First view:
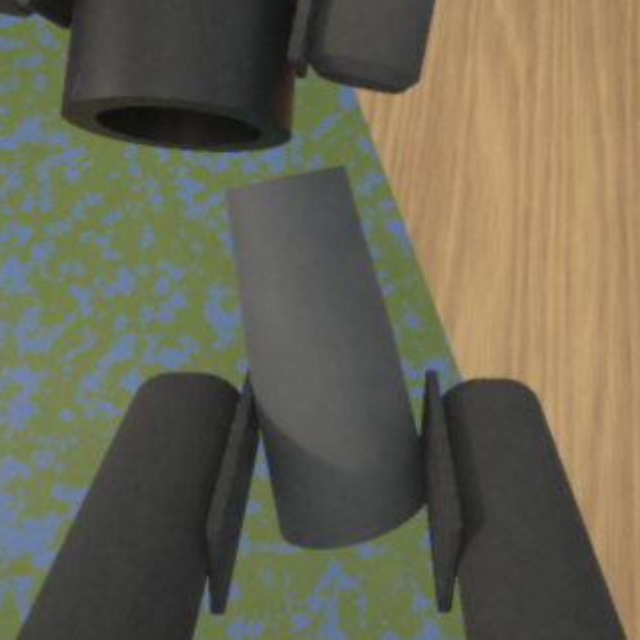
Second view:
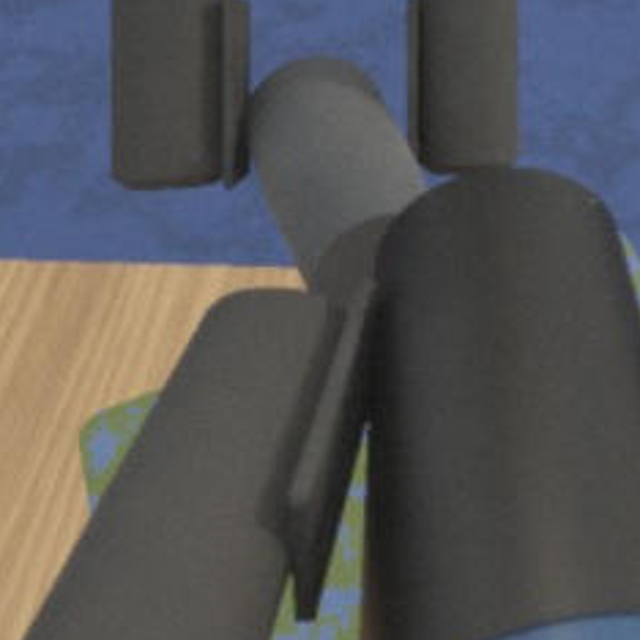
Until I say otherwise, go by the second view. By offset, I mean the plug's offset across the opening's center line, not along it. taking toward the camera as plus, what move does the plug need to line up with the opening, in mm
+4.1 mm
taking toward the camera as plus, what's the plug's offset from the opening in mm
-4.1 mm
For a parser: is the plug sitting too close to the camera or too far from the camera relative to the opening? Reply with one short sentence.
It is too far from the camera.
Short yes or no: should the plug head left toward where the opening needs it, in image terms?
No
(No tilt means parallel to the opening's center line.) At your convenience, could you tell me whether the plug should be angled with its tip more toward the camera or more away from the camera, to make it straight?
Away
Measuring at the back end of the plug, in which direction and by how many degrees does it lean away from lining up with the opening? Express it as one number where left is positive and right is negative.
+15°
